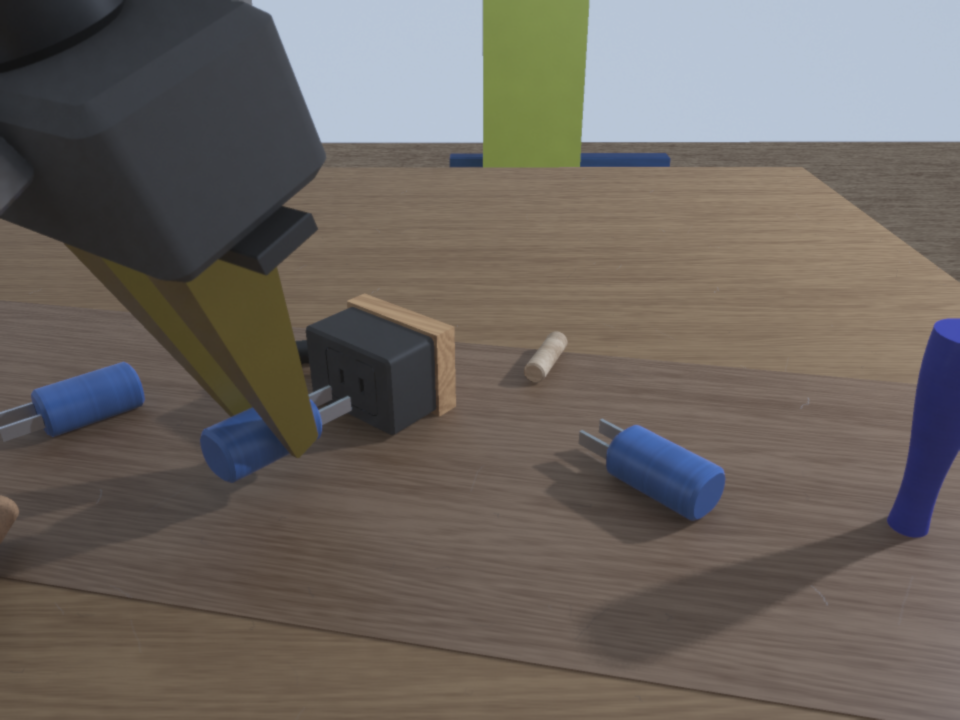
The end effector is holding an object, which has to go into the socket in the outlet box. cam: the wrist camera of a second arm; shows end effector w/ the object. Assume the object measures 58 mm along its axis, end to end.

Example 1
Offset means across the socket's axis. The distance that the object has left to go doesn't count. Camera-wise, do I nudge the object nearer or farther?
farther
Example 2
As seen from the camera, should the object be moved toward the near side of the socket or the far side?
far
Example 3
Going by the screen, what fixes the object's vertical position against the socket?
Bring it higher
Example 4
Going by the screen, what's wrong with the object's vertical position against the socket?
It's low
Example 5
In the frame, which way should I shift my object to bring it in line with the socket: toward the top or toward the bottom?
top
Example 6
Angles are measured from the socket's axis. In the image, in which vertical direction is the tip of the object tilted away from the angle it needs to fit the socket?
Down
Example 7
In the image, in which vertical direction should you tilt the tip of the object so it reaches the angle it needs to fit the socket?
Up
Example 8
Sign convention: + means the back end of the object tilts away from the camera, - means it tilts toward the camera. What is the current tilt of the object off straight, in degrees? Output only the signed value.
+3
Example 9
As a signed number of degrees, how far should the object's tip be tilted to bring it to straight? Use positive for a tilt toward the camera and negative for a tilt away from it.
-3°
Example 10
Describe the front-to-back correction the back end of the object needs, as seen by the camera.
Leaning toward the camera
